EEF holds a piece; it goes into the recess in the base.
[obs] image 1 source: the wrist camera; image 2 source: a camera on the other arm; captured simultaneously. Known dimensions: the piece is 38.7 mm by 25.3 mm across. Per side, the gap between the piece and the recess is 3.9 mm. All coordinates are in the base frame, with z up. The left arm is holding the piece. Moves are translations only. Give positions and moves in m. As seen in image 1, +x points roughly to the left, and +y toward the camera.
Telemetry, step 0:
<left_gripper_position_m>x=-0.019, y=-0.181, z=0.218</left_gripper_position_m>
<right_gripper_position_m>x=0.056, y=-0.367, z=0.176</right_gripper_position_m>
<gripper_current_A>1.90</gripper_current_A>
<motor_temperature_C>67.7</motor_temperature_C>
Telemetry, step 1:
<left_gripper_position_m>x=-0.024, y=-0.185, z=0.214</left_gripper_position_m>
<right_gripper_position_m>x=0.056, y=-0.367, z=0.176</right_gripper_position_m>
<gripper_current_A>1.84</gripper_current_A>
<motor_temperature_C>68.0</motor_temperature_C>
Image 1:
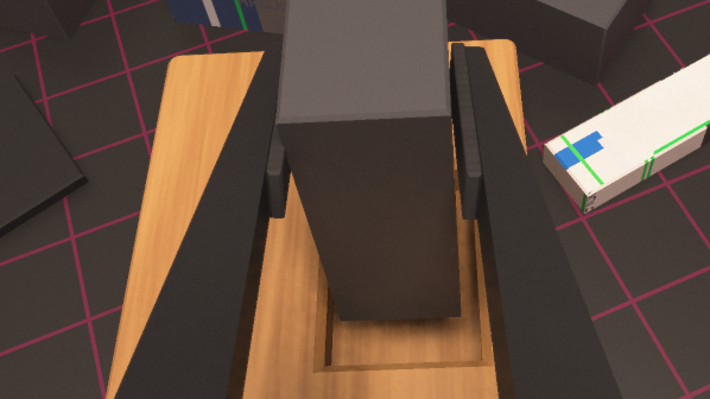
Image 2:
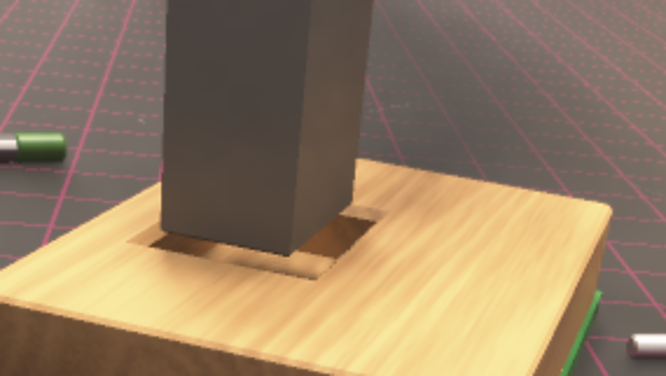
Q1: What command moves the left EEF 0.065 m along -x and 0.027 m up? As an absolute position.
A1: x=-0.089, y=-0.185, z=0.241
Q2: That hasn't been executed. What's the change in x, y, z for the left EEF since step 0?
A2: x=-0.005, y=-0.004, z=-0.004
